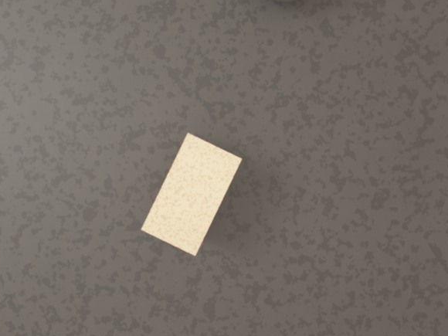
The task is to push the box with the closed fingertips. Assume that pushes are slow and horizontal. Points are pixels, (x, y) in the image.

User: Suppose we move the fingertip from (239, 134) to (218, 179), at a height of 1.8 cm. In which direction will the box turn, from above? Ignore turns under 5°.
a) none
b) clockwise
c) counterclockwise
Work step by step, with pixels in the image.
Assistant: In the image, it goes mostly down.
The center of mass is at (193, 191).
The push's line passes right of the center of mass.
Pushing down, right of the center of mass, turns it clockwise.
Answer: b
